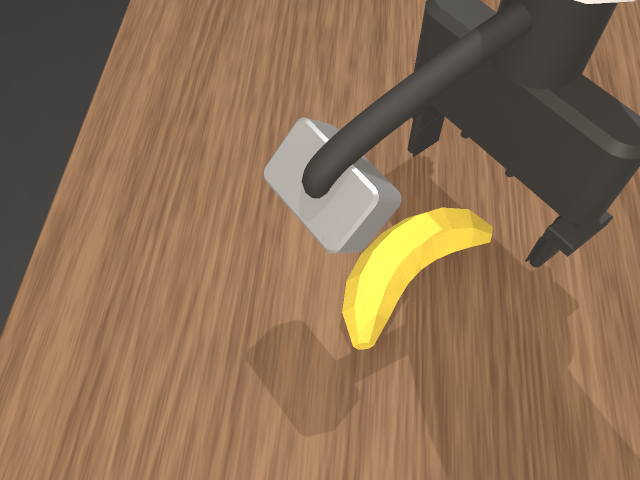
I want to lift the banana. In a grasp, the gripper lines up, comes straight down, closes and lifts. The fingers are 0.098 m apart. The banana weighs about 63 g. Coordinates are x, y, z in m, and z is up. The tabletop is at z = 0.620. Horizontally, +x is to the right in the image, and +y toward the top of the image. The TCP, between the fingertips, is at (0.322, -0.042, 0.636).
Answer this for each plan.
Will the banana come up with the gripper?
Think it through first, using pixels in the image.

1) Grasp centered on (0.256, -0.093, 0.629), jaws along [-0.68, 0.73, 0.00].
Open fingertips: (321, 224) and (439, 331)
Their height above the table: 0.009 m
Way in: clear.
The fingers overlap it by 0.020 m from their tips.
Width at the pads: 0.036 m
Once gripped, the pads press on it about 5° from head-on.
Weight: about 63 g
Center of mass: (407, 258), 0.020 m horizontally from the middle of where it's gripped
The pads can hold that.
Answer: Yes.
